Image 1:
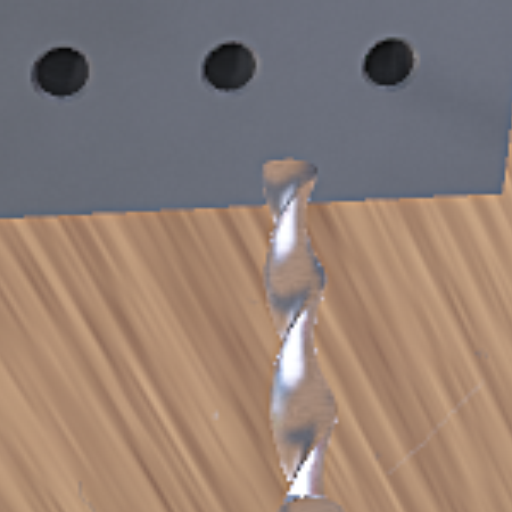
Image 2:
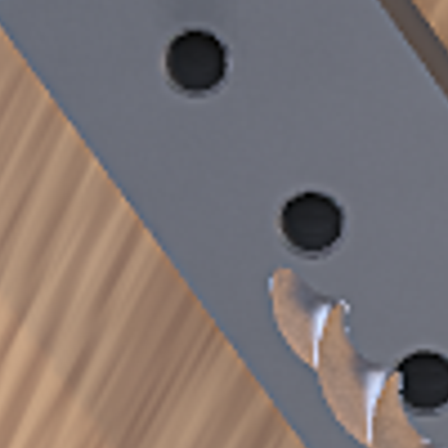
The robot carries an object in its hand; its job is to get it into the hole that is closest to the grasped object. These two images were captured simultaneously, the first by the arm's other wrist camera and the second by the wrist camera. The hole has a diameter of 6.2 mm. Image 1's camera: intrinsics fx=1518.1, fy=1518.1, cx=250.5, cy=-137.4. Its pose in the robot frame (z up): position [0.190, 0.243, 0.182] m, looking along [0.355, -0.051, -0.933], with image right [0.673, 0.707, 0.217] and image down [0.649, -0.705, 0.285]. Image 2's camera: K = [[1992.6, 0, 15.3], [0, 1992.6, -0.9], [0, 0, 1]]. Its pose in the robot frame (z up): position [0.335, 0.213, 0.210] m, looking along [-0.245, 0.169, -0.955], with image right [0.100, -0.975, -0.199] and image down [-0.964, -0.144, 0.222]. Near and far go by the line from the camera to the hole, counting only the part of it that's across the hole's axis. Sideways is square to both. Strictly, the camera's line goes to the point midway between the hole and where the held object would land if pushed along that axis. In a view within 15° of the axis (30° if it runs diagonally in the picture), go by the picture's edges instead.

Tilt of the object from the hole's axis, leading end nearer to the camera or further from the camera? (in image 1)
Nearer

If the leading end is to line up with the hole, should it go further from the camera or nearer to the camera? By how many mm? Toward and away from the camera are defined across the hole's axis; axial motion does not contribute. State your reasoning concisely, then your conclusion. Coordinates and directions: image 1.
Image 1: leading end at (289, 169), hole at (231, 69)
Image 2: leading end at (295, 293), hole at (311, 224)
Let g be the gap along the axis, d the offset away from image 1's camera, and s the offset to the right in image 1
s ≈ 0.8 mm
In image 1 it looks 11.9 mm out along the axis: 0.46 g + 0.89 d = 11.9
In image 2 it looks 6.2 mm out along the axis: 0.33 g - 0.9 d - 0.29 s = 6.2
Solving: g = 23.2 mm, d = 1.4 mm
=> 1.4 mm nearer
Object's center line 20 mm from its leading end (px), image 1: (298, 317)
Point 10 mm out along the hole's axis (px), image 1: (249, 106)
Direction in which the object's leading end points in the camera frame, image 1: [-0.02, -0.52, 0.86]
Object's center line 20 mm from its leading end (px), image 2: (360, 383)
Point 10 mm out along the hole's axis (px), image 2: (305, 258)
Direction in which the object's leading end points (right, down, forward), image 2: [-0.11, -0.21, 0.97]
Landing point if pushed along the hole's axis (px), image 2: (311, 208)
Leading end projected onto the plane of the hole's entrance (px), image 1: (242, 76)

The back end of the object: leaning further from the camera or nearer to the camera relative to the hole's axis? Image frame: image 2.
Nearer

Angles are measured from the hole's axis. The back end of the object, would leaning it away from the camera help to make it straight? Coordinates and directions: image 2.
Yes
